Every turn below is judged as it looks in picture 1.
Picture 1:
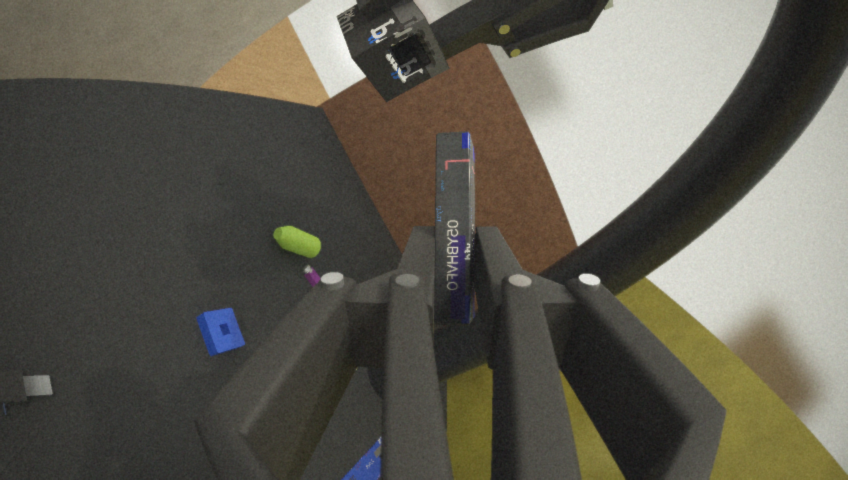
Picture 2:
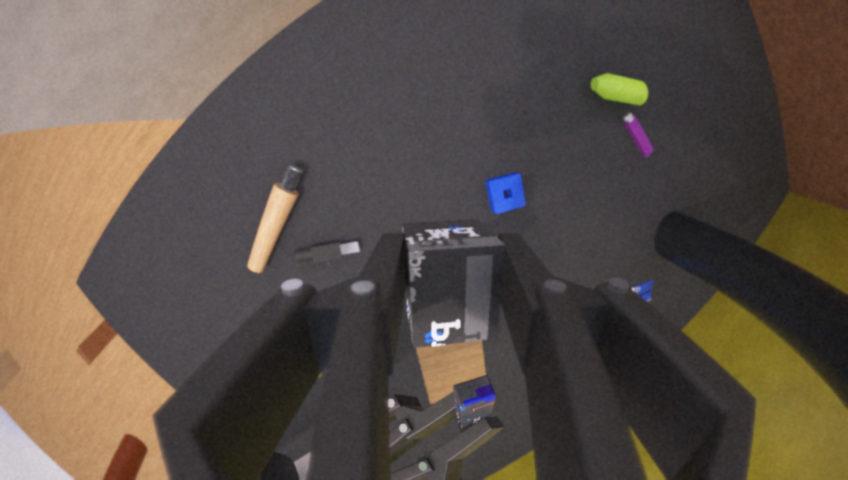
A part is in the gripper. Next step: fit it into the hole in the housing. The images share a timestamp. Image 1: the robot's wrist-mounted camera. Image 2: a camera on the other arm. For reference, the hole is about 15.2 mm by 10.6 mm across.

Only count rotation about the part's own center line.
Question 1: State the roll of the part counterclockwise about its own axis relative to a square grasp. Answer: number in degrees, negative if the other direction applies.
+11.2
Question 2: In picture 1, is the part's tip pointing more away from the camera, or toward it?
away
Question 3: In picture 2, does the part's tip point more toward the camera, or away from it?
toward
